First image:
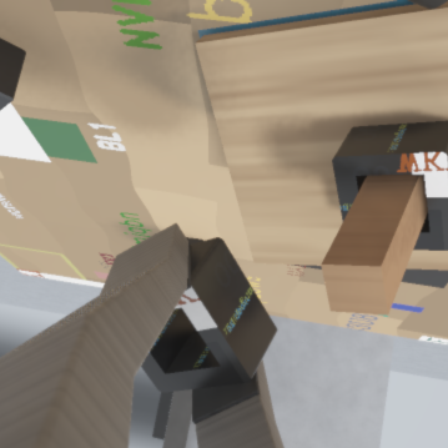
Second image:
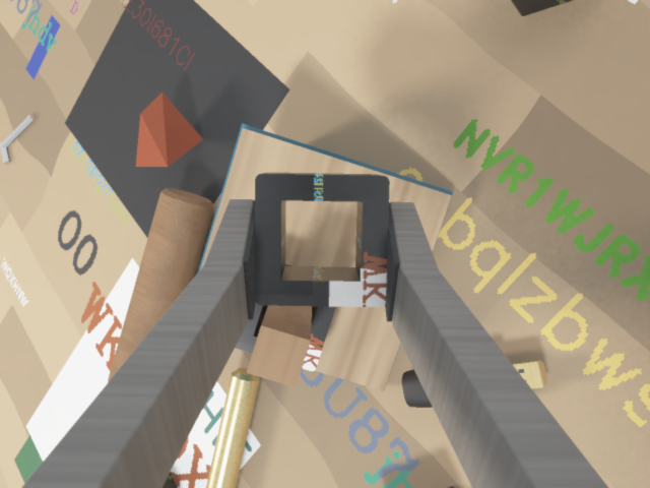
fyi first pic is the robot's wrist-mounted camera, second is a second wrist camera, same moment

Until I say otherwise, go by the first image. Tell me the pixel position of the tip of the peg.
(354, 289)
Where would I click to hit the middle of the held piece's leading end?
(204, 295)
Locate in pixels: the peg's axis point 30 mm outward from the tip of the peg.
(314, 380)
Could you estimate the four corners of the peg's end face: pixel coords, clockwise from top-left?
(320, 264), (381, 266), (388, 315), (330, 311)
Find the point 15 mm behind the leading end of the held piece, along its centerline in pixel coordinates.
(178, 334)
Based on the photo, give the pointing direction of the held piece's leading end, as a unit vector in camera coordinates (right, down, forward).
[0.42, -0.61, 0.67]
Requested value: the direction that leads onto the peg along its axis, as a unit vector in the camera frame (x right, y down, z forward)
[0.42, -0.61, 0.67]
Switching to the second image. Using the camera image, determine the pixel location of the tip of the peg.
(278, 356)
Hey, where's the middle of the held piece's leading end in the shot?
(321, 231)
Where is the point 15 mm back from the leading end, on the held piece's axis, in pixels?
(321, 239)
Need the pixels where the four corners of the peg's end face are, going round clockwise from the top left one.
(261, 325), (310, 340), (295, 387), (246, 372)
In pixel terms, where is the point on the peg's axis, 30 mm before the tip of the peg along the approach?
(268, 402)
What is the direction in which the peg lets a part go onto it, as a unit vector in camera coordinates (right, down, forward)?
[-0.01, -0.14, 0.99]
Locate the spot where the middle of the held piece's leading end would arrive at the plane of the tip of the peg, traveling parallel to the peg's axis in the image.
(321, 229)
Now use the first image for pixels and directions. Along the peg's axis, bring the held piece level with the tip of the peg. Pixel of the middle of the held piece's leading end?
(214, 280)
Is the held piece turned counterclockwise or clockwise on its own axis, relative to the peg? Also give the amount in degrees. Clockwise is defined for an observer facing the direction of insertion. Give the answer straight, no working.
counterclockwise, 17°
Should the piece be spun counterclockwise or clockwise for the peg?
Clockwise
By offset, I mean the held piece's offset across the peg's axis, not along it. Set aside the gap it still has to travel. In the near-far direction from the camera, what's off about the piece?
It's too far from the camera.
